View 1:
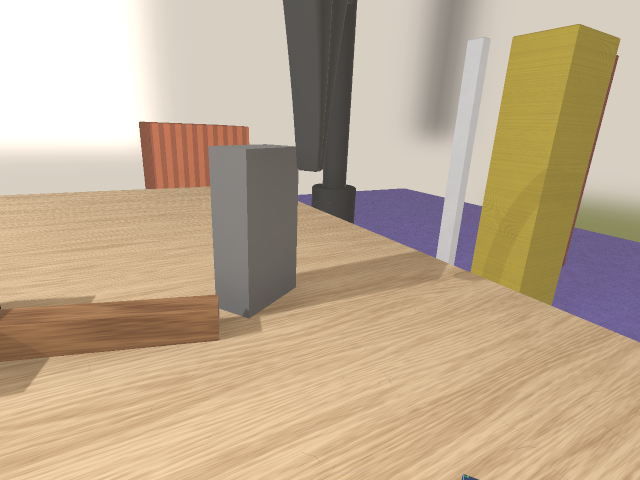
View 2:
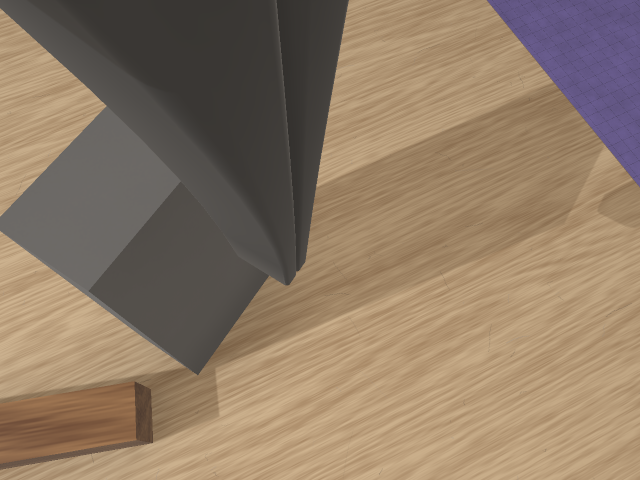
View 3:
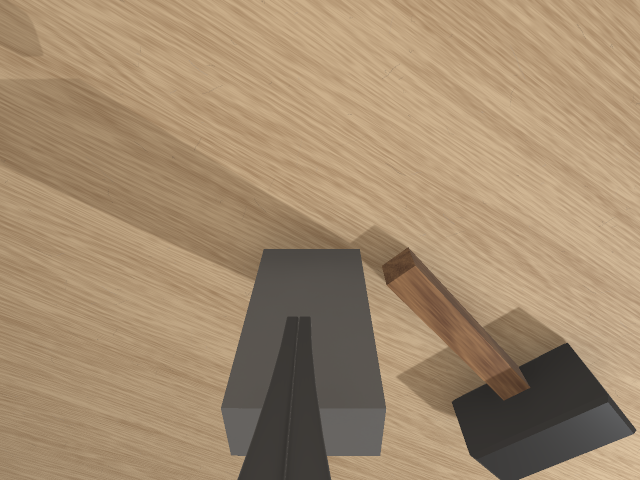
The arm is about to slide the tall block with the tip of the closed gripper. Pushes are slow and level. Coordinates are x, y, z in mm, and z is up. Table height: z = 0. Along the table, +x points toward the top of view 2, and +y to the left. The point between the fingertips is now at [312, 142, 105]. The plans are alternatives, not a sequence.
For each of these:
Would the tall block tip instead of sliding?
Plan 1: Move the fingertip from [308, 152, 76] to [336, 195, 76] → Yes
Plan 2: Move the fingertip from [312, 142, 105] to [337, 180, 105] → Yes
